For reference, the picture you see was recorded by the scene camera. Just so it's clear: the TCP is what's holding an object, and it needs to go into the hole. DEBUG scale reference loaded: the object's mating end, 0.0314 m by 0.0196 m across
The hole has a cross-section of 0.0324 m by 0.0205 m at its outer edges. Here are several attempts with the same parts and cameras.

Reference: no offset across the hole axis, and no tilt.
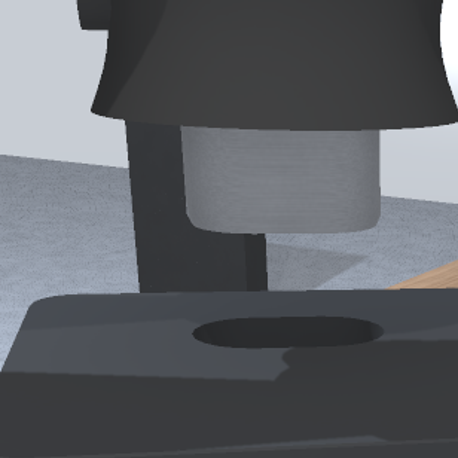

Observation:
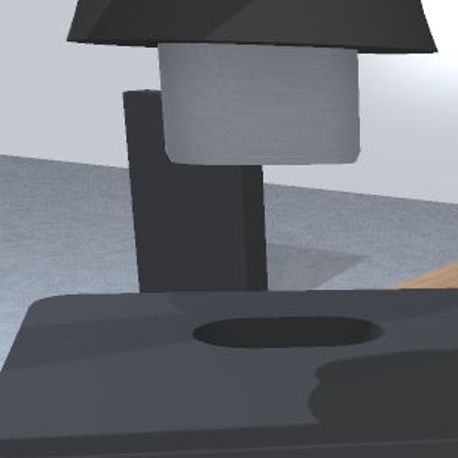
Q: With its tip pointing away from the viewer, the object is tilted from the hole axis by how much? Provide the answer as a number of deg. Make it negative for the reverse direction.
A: -4
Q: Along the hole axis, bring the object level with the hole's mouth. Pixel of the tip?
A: x=273, y=331
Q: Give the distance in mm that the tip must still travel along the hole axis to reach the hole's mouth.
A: 28.1 mm

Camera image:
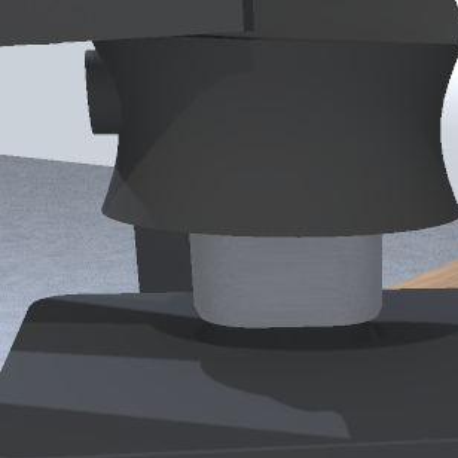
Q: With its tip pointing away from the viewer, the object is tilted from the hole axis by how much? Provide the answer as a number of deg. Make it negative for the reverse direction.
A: 0
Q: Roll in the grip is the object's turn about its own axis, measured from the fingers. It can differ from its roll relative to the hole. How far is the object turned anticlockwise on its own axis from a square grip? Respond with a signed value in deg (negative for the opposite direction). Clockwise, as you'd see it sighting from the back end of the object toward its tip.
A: 22
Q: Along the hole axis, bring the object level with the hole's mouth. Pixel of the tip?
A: x=290, y=331
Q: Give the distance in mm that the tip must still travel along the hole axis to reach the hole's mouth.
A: 3.2 mm

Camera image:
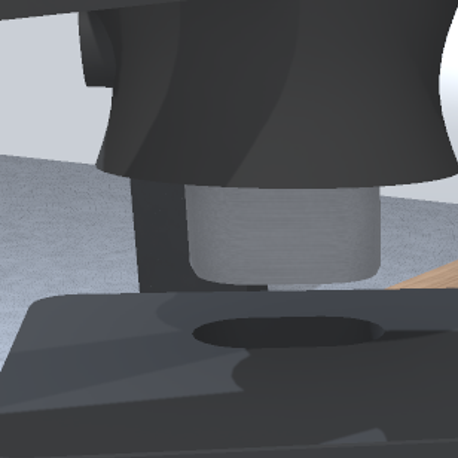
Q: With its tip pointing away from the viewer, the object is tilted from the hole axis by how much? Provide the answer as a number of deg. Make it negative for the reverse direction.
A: 0
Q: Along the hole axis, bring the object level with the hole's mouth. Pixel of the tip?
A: x=289, y=331
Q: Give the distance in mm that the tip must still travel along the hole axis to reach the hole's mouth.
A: 10.2 mm

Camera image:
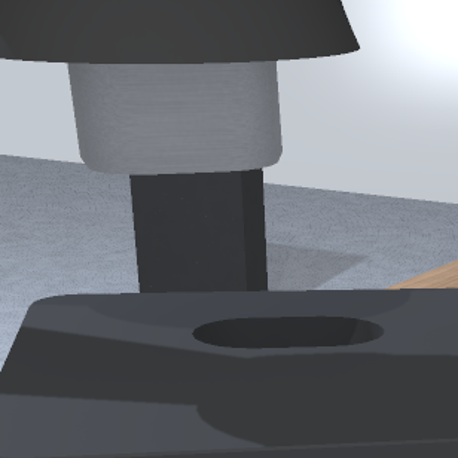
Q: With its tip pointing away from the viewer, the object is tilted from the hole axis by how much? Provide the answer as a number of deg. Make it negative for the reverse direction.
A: 2
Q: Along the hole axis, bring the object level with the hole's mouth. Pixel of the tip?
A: x=195, y=330
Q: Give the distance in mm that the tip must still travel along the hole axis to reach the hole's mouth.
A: 27.5 mm

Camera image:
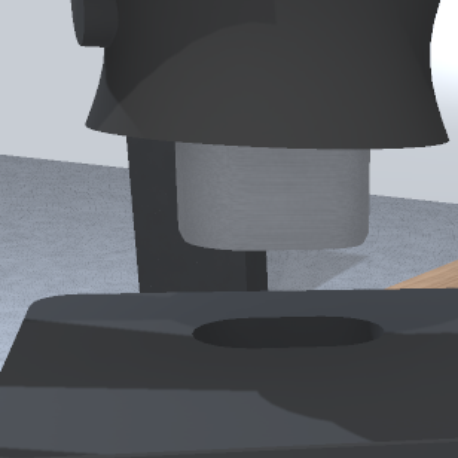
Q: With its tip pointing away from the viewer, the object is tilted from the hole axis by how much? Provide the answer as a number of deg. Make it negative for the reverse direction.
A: -1
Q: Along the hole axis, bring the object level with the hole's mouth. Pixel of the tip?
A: x=279, y=330
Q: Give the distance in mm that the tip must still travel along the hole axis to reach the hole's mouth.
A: 15.3 mm

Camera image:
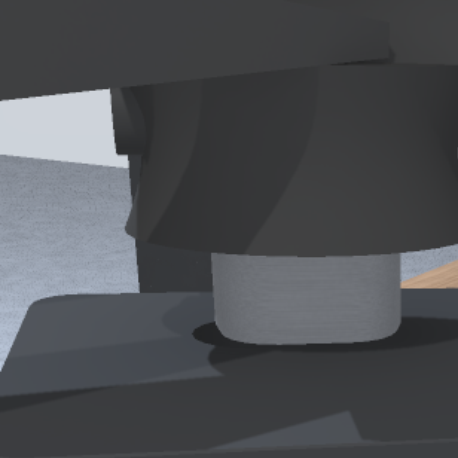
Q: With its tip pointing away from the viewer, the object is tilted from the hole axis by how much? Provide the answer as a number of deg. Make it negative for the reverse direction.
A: 0
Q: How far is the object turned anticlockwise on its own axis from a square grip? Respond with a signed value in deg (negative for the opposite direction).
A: -24
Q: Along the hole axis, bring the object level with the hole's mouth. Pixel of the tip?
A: x=309, y=330
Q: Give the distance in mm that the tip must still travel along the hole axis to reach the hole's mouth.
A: 0.2 mm

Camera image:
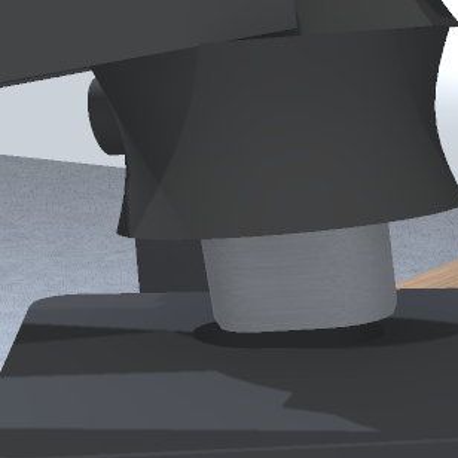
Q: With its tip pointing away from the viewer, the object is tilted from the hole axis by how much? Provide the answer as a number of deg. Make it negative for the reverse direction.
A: -3
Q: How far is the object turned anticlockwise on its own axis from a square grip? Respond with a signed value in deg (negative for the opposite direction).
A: -20
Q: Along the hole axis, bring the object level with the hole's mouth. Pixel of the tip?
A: x=307, y=331
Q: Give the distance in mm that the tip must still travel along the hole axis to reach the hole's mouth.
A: 2.2 mm
